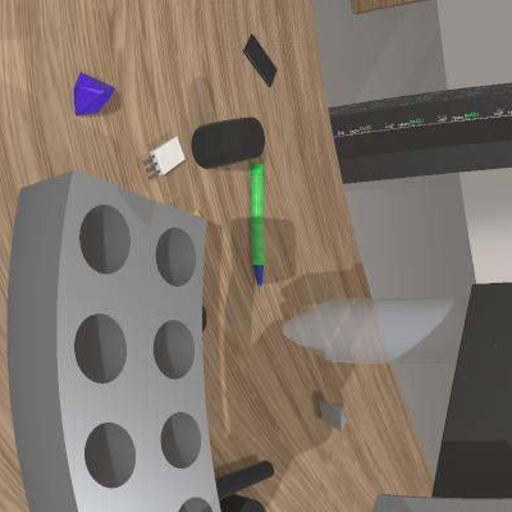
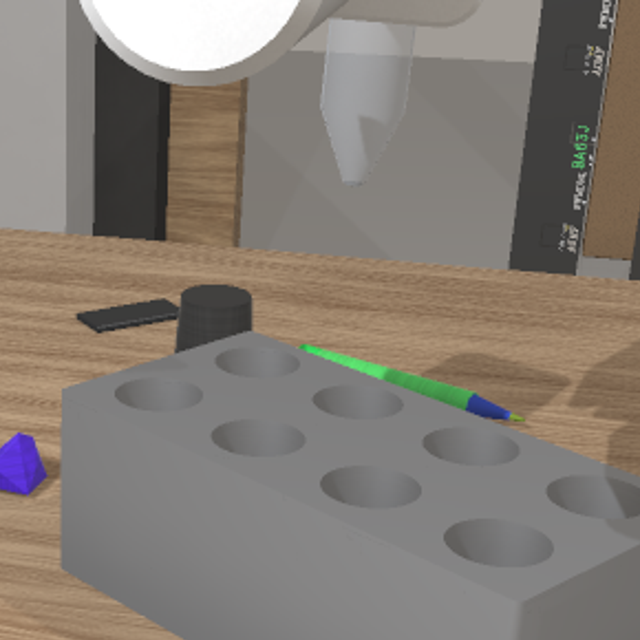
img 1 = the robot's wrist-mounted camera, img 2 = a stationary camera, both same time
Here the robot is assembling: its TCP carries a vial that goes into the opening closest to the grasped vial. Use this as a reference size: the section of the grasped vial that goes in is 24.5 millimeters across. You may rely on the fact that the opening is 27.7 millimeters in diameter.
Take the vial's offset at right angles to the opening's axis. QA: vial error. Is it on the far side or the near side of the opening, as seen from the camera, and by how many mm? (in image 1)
Far side, 4.1 mm
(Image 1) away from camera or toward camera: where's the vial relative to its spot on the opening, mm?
away from camera, 4.1 mm
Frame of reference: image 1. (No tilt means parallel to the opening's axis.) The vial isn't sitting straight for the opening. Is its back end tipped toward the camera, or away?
Away
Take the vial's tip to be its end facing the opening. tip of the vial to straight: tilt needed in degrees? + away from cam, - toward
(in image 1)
+2.8°
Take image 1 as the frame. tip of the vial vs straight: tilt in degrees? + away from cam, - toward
-2.8°
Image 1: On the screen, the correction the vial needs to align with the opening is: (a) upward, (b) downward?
(b) downward
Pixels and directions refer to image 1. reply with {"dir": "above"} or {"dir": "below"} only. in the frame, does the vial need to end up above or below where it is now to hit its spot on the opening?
{"dir": "below"}
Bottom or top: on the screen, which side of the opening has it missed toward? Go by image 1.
top
